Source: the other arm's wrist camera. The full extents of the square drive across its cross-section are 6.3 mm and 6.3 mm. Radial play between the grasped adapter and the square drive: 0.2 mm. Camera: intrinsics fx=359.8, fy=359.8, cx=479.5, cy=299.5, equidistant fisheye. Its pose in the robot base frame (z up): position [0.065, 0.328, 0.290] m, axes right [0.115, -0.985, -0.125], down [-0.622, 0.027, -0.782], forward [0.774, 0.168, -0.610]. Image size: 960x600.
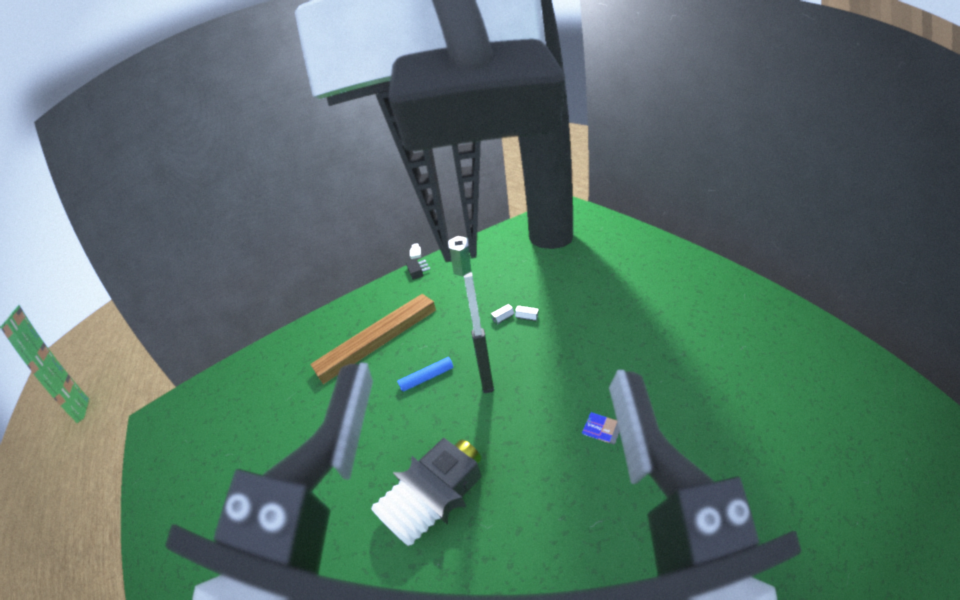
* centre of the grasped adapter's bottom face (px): (462, 270)
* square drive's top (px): (467, 274)
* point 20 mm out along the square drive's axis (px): (463, 251)
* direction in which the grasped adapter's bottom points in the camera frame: [0.06, 0.68, 0.73]
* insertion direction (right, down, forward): [0.13, 0.78, 0.61]
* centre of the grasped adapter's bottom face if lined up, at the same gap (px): (466, 267)
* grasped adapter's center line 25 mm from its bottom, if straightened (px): (456, 240)
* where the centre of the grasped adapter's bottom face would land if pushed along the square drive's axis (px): (463, 277)

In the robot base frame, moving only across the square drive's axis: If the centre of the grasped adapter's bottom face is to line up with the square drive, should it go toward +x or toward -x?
+x

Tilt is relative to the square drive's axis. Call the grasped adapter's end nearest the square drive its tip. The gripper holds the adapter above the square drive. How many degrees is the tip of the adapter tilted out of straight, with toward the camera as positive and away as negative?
-9°

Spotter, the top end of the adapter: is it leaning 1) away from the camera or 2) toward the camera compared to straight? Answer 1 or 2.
2

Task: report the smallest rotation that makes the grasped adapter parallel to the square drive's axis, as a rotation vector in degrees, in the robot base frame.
[-4, 9, 0]

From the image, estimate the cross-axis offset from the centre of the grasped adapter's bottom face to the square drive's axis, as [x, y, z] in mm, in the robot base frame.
[3.8, -2.7, 0.0]

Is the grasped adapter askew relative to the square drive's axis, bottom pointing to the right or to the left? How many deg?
left, 2 degrees
